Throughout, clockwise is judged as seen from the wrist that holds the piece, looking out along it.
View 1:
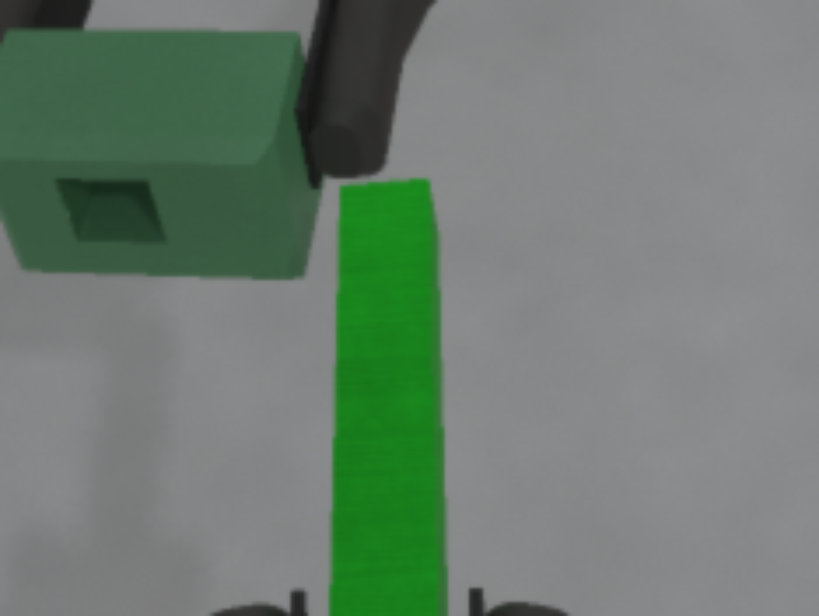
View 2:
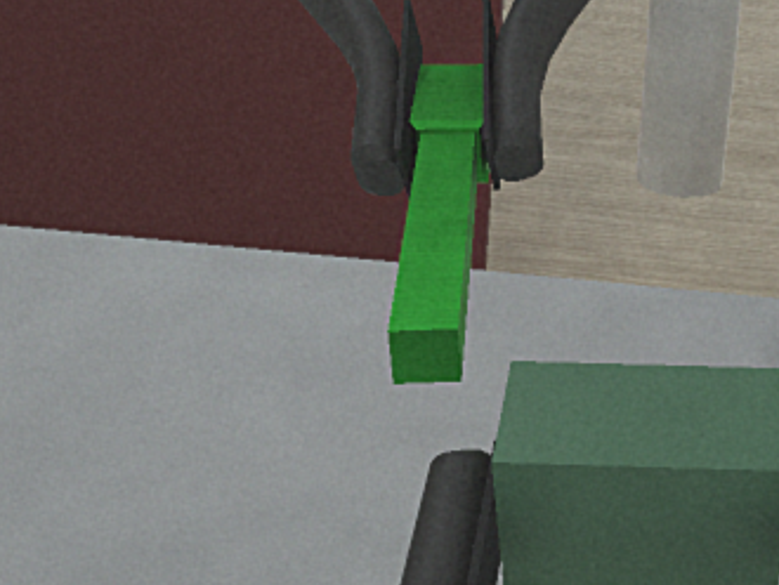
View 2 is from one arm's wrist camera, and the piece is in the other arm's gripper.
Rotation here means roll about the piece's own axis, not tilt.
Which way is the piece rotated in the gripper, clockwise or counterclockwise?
counterclockwise
